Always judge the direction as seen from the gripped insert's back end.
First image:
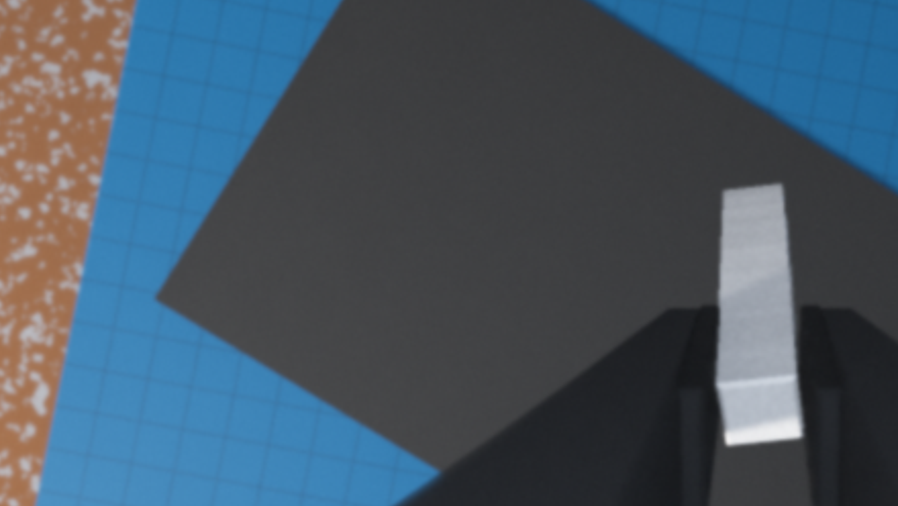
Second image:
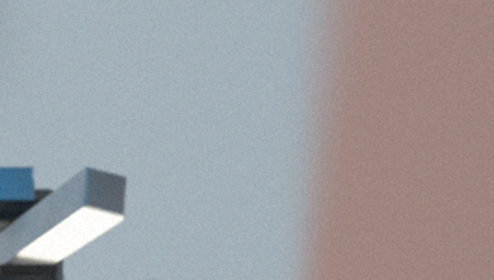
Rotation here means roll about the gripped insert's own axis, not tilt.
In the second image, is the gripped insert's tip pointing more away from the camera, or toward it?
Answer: toward

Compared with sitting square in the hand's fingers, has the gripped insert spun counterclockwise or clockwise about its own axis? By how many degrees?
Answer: counterclockwise, 7°

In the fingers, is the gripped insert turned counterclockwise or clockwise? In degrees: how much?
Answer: counterclockwise, 7°
